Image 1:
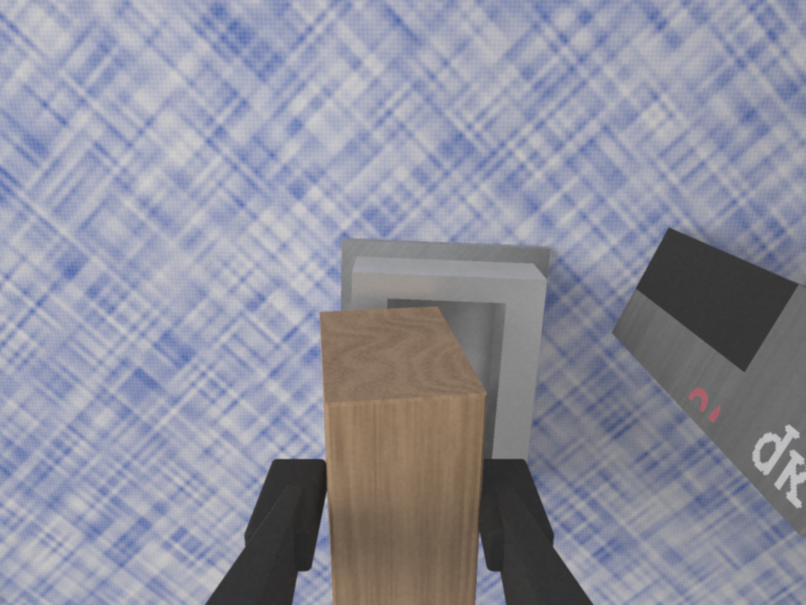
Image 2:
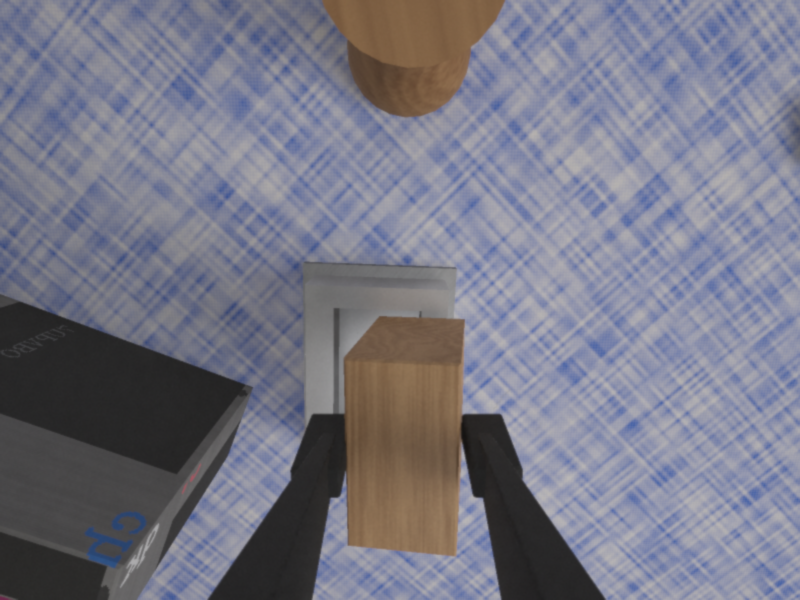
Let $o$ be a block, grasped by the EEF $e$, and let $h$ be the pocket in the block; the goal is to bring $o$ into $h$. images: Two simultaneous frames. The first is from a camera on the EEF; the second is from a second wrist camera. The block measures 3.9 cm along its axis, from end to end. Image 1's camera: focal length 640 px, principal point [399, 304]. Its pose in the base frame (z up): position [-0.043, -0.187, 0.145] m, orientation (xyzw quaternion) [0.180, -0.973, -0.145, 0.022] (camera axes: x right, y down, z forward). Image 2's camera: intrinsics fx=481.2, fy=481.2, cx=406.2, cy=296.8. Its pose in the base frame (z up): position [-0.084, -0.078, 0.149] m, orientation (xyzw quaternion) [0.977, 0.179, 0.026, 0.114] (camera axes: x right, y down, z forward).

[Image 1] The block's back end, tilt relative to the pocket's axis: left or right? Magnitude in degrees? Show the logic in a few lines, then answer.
Leading end at [379, 403]
30 mm back along its center line: [399, 488]
If it were straight, that would be at [372, 482]
The difference has a component of 26.0 px right
At about 6.0 px/mm, that's 26.0 / 6.0 = 4.3 mm
Its back end leans asin(4.3 / 30) = 8° that way, so its leading end points left
Final answer: right, 8°
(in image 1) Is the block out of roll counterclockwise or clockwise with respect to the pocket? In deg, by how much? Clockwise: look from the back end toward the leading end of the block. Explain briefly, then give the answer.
Across its leading end, its midline runs from [325, 406] to [432, 400]
Matched to the pocket, that would run from [325, 405] to [432, 402]
So it's rolled about 2° counterclockwise
Final answer: counterclockwise, 2°
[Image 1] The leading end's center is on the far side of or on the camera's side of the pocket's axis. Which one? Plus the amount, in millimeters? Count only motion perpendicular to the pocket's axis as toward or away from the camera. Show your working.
Image 1: leading end at [379, 403], pocket at [440, 397]
Image 2: leading end at [421, 390], pocket at [375, 382]
Let g be the gap along the axis, d the offset away from image 1's camera, and s the offset to the right in image 1
s ≈ -13.1 mm
In image 1 it looks -0.2 mm out along the axis: 0.43 g + 0.9 d + 0.1 s = -0.2
In image 2 it looks 0.7 mm out along the axis: 0.4 g - 0.9 d + 0.14 s = 0.7
Solving: g = 4.4 mm, d = -0.9 mm
Final answer: camera's side, 0.9 mm
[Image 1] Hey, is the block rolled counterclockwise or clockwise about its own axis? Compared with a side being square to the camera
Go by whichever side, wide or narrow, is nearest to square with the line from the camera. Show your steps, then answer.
Across its leading end, its midline runs from [325, 406] to [432, 400]
Square to the camera, that would run from [327, 415] to [431, 391]
So it's rolled about 11° clockwise
Final answer: clockwise
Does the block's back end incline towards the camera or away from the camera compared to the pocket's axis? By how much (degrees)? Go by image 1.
away, 3°
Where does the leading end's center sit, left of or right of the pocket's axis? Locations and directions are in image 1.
left
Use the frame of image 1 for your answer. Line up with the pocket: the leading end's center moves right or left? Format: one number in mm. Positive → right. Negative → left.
13.1
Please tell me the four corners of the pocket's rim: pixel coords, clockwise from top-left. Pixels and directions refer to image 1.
[387, 298], [506, 303], [489, 487], [380, 483]
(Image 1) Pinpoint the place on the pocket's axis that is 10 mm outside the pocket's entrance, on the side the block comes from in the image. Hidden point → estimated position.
[443, 418]
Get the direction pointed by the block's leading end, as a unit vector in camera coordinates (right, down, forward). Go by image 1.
[-0.14, -0.33, 0.93]
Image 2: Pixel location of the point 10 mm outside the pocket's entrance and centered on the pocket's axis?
[373, 397]
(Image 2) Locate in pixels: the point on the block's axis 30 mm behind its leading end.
[406, 440]
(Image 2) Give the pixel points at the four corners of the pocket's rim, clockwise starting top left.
[333, 308], [421, 311], [414, 450], [333, 448]
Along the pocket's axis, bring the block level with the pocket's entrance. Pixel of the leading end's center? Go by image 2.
[420, 383]
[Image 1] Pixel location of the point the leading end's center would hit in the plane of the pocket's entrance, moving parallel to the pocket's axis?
[380, 394]
